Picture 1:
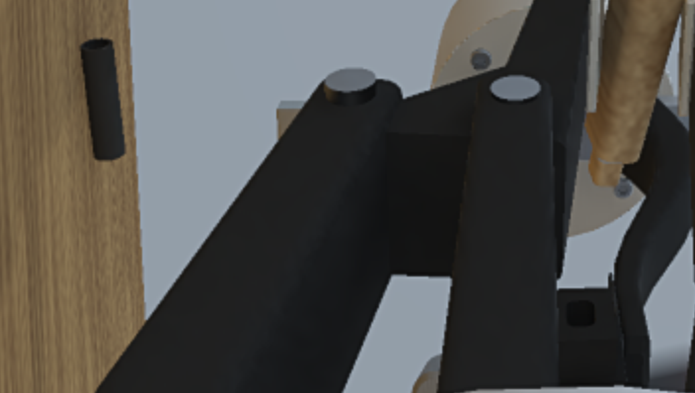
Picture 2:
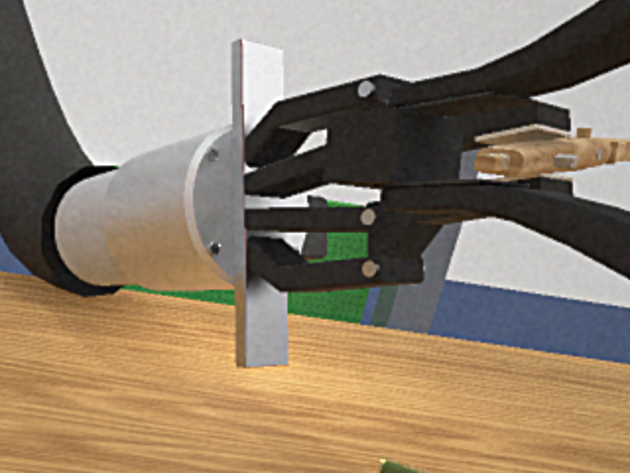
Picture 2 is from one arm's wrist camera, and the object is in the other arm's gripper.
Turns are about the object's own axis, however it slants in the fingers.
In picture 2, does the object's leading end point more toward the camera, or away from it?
toward
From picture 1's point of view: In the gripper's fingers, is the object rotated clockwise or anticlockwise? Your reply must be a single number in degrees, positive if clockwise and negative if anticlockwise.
-17
